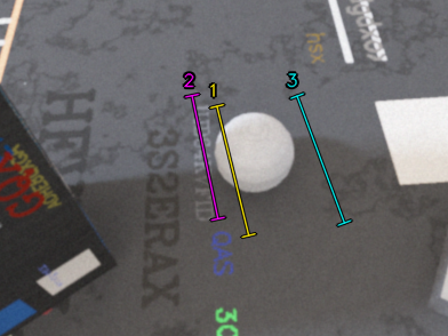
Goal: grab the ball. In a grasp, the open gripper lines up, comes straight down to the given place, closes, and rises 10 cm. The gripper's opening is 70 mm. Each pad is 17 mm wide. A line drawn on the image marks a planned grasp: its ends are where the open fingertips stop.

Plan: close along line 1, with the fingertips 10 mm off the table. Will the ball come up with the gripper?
Yes.
